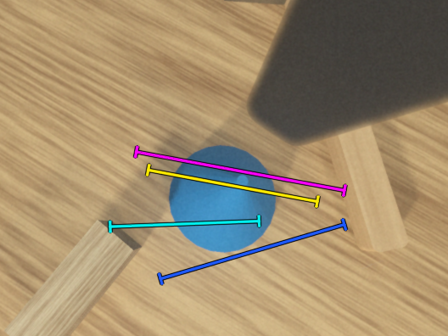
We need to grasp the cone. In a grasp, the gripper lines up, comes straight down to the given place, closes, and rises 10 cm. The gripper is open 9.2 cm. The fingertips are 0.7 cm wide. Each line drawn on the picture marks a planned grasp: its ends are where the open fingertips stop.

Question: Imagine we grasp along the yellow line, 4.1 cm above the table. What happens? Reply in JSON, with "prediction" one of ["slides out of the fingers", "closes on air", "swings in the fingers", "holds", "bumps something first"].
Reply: {"prediction": "holds"}
